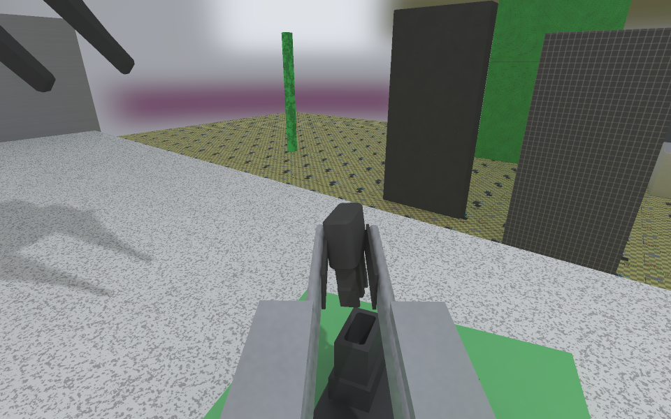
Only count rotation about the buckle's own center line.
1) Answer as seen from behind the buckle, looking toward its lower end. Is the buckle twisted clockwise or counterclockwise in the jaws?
clockwise
